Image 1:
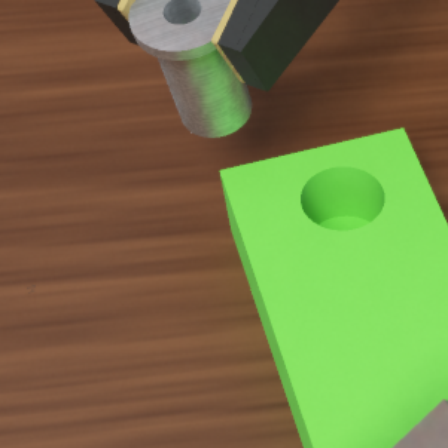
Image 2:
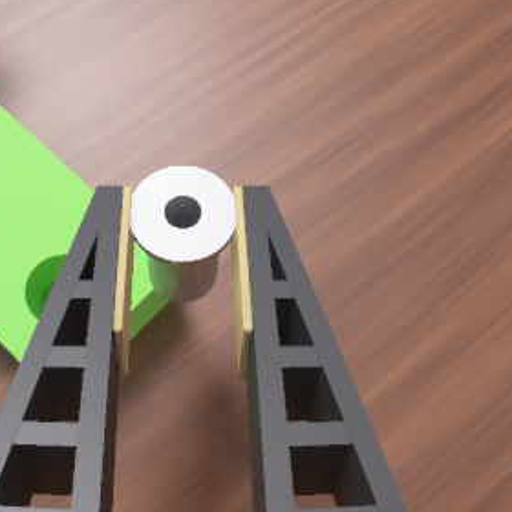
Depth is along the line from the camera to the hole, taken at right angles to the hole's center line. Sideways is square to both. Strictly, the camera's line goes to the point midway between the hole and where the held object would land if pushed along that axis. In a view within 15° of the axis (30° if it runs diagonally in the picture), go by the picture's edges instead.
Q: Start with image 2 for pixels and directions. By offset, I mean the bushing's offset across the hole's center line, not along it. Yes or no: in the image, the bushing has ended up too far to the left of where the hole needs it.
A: No

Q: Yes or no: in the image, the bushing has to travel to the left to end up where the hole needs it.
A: Yes

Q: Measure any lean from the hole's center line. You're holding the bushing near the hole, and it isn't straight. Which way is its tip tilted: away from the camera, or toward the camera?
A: toward

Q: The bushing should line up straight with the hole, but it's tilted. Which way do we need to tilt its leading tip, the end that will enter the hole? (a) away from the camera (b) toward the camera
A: a

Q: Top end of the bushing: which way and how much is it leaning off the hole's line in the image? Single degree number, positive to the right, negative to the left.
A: 5°
